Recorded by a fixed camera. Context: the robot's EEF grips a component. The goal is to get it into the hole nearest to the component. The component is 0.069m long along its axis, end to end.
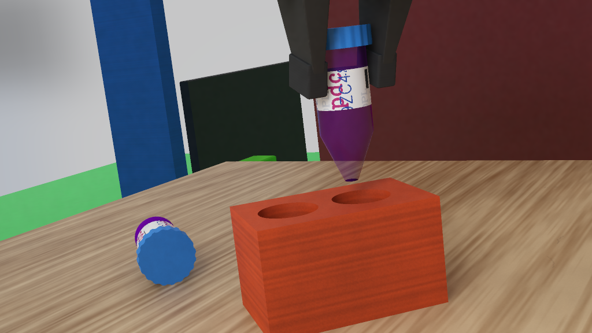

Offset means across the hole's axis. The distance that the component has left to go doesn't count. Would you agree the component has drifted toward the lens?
No
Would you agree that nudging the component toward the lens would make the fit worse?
No
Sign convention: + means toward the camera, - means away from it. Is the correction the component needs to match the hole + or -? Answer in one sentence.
The correction is +.
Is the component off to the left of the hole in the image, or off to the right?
It's off to the left.
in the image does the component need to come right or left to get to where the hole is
right
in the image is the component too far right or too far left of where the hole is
too far left
